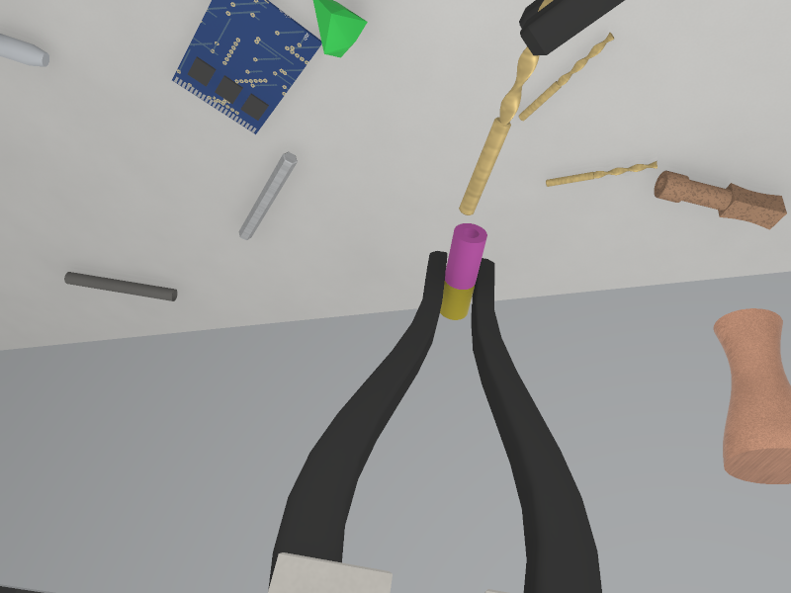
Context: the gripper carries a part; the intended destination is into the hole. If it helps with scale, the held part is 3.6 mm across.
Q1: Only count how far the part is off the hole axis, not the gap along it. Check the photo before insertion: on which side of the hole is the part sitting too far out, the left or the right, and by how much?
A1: The left, 2.1 mm
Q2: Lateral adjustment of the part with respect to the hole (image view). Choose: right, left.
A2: Right
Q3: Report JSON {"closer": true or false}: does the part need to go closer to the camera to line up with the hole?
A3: {"closer": true}
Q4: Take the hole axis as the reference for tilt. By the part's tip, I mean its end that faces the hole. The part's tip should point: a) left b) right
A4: b
